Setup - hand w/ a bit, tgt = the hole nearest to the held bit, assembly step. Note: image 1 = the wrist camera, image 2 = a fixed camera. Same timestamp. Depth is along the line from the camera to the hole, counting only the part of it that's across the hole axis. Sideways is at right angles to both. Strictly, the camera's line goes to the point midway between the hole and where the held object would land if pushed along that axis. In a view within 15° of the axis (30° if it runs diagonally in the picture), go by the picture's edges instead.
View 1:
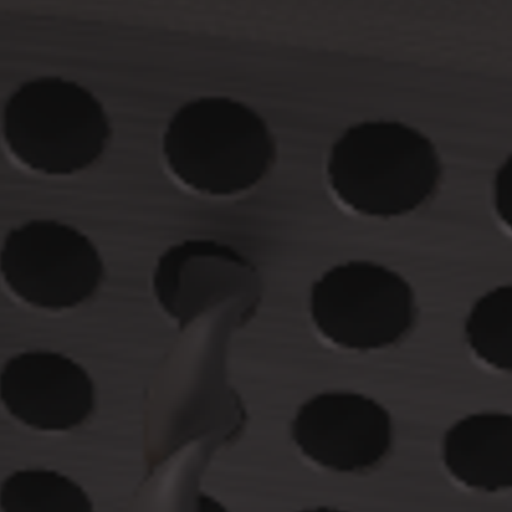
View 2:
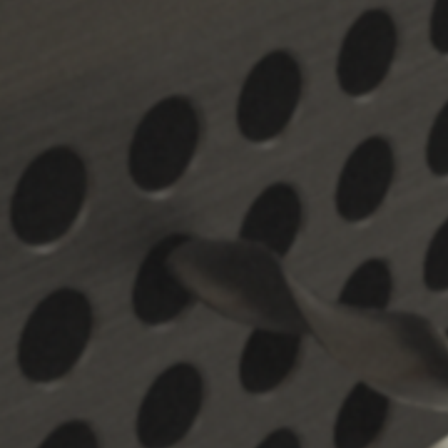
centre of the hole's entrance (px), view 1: (203, 289)
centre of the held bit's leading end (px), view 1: (224, 275)
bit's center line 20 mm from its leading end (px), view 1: (203, 365)
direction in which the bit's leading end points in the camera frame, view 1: [0.06, -0.64, 0.77]
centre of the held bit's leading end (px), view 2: (192, 256)
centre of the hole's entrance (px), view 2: (170, 281)
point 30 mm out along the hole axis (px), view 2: (333, 359)
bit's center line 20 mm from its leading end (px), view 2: (300, 306)
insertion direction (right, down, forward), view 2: [-0.72, -0.28, 0.63]
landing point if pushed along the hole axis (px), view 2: (183, 252)
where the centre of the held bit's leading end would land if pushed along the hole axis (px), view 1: (225, 268)

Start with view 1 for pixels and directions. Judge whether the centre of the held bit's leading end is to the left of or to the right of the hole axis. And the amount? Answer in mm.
right, 2 mm

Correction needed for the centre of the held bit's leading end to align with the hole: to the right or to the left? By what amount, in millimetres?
left, 2 mm

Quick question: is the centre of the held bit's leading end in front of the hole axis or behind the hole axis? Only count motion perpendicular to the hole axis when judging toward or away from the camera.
in front

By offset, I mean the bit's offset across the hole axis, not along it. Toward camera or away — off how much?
4 mm toward the camera.
